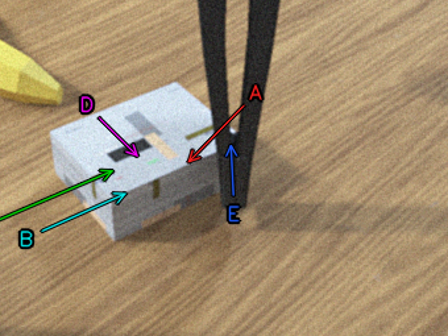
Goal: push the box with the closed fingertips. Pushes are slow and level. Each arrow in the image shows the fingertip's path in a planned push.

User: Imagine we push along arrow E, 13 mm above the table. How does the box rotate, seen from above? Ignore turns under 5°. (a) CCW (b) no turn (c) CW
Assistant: a
